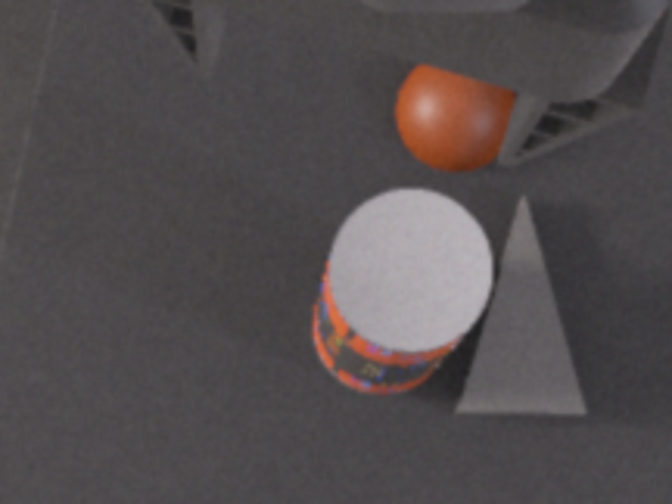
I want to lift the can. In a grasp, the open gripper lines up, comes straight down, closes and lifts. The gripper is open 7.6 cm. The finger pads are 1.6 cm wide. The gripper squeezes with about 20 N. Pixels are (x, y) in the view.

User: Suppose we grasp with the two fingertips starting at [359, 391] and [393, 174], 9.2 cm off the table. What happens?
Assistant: It's held firmly, and lifts cleanly.
